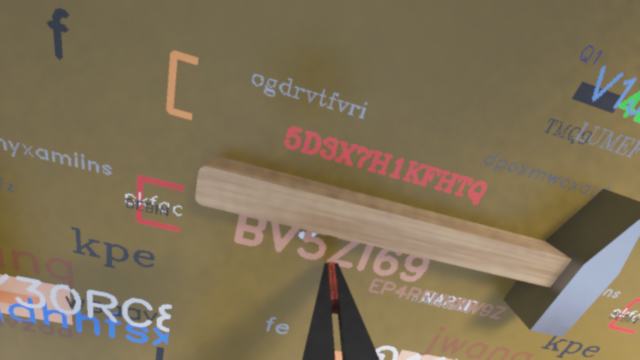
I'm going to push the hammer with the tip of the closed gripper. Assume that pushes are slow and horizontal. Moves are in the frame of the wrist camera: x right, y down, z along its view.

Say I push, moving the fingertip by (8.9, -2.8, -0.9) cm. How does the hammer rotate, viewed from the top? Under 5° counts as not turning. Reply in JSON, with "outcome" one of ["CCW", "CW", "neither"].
{"outcome": "CW"}
